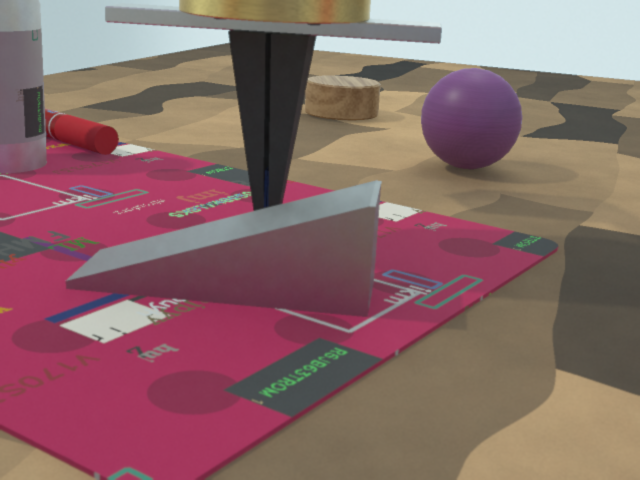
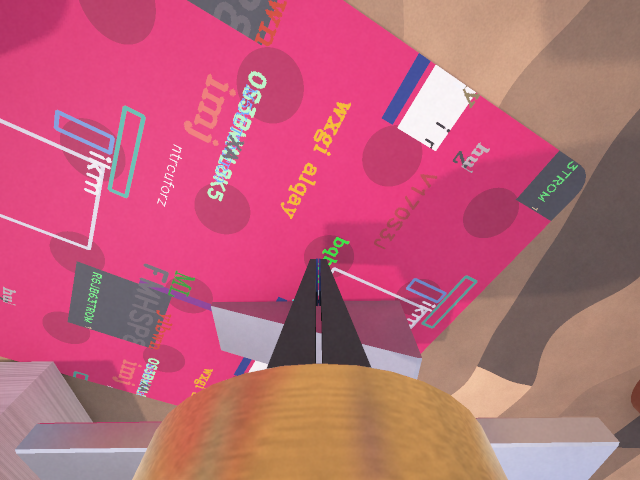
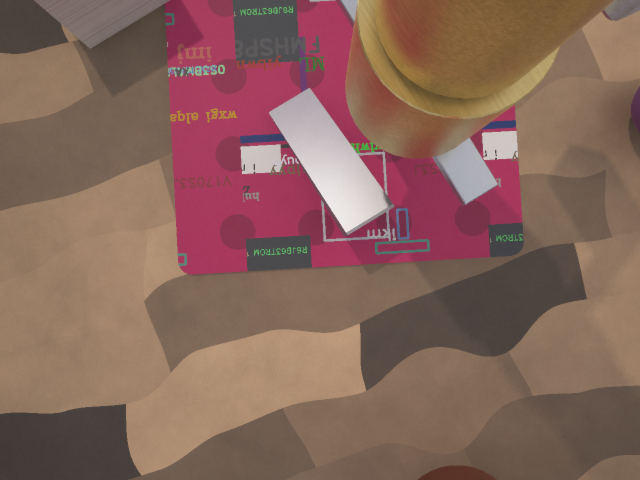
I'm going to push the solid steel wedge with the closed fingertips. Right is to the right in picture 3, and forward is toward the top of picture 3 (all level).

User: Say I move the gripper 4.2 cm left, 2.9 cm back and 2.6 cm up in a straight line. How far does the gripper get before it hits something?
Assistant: About 2.8 cm
